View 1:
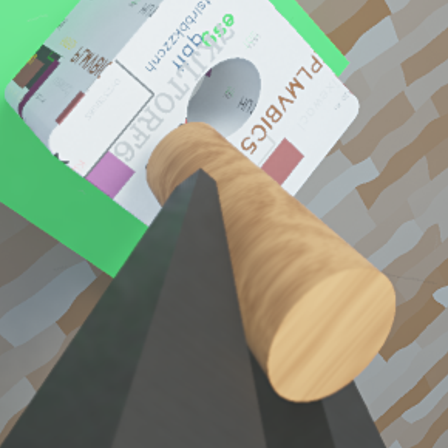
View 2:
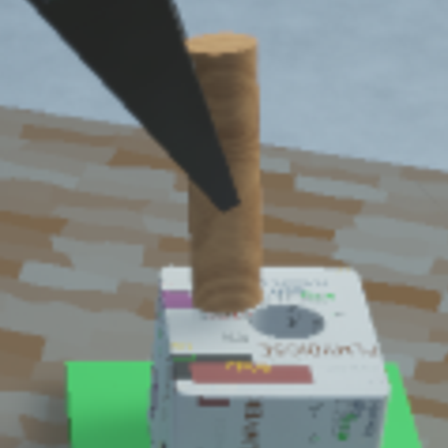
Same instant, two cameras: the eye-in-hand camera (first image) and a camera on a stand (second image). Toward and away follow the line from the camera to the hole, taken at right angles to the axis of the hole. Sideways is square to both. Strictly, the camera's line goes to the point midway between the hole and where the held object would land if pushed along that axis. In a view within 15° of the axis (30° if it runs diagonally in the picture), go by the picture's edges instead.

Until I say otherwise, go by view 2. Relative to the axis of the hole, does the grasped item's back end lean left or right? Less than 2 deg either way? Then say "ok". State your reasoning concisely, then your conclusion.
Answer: Leading end at (227, 301)
50 mm back along its center line: (222, 143)
If it were straight, that would be at (243, 153)
The difference has a component of 21.9 px left
At about 3.61 px/mm, that's 21.9 / 3.61 = 6.1 mm
Its back end leans asin(6.1 / 50) = 7° that way, so its leading end points right
Answer: left
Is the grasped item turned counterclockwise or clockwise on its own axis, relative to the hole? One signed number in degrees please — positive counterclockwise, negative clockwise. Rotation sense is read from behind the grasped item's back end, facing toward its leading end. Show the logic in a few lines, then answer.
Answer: Across its leading end, its midline runs from (192, 303) to (262, 298)
Matched to the hole, that would run from (192, 303) to (262, 298)
So it's rolled about 0°
Answer: 0
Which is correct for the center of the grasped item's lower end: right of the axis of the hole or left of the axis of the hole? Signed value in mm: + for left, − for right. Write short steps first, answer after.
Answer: Leading end at (227, 301), hole at (287, 321)
Gap along the axis ≈ 6.1 mm
Pushed straight in, it lands at (225, 318)
Its miss has a component of 61.7 px left
Scale that way ≈ 3.45 px/mm
Offset = 61.7 / 3.45 = 17.9 mm
Answer: 17.9
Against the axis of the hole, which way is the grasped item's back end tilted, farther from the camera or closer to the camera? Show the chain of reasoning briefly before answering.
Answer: Leading end at (227, 301)
50 mm back along its center line: (222, 143)
If it were straight, that would be at (243, 153)
The difference has a component of 9.4 px farther from the camera
At about 1.85 px/mm, that's 9.4 / 1.85 = 5.1 mm
Its back end leans asin(5.1 / 50) = 6° that way, so its leading end points closer to the camera
Answer: farther
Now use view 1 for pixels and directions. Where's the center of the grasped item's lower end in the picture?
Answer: (183, 160)
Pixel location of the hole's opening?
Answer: (224, 99)
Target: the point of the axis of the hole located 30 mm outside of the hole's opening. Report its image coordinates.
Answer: (288, 129)
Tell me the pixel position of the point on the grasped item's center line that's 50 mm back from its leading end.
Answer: (256, 245)
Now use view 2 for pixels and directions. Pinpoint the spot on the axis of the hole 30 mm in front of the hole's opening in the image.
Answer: (298, 235)
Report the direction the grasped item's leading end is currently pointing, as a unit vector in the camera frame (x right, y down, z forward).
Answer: [0.04, 0.89, 0.45]
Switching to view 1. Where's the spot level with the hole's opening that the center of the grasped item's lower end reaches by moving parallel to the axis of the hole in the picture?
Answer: (173, 153)
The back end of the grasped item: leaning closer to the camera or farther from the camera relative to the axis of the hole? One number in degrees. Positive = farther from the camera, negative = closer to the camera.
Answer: -8
